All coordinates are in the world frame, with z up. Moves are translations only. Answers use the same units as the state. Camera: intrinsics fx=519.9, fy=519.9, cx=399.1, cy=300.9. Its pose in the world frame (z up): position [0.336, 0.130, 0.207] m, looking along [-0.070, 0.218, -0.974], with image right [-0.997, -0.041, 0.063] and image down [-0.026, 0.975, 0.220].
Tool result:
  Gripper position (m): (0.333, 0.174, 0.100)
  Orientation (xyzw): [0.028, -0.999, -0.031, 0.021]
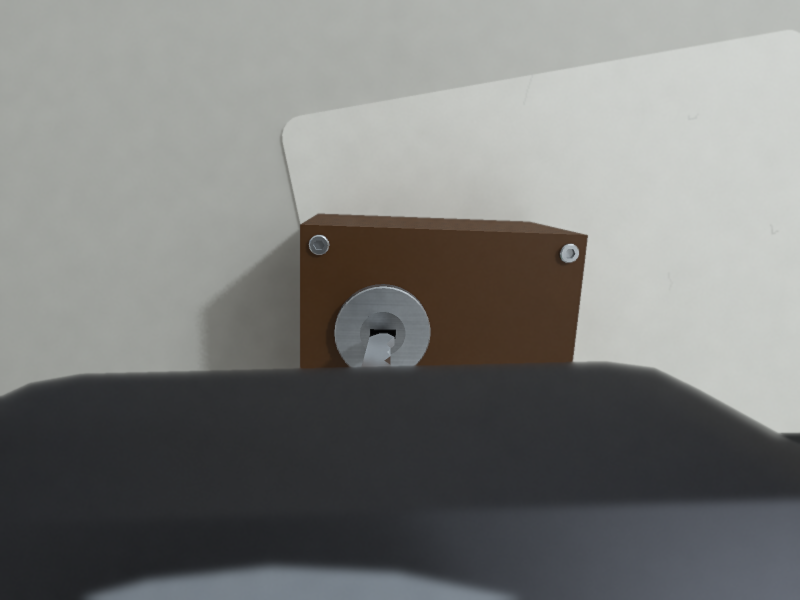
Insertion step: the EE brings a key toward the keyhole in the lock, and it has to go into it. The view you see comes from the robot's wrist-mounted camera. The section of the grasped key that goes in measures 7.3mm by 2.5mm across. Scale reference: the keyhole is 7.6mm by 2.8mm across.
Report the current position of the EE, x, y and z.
(0.333, 0.174, 0.100)
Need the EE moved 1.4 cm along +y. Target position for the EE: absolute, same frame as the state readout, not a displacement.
(0.333, 0.188, 0.100)
